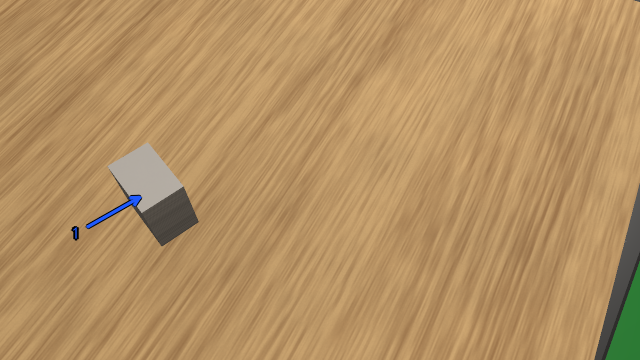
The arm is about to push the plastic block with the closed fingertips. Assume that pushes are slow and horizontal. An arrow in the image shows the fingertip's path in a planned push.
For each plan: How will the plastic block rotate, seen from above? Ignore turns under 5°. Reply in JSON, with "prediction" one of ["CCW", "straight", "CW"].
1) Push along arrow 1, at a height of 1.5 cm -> {"prediction": "CW"}
